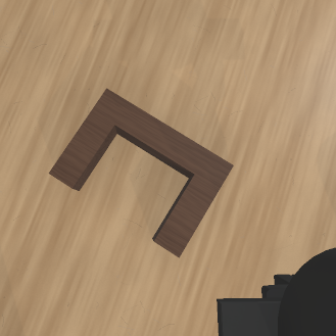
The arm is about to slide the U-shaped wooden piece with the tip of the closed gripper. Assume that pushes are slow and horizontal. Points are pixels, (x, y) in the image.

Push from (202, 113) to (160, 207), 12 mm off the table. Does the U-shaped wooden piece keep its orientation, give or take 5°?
No.
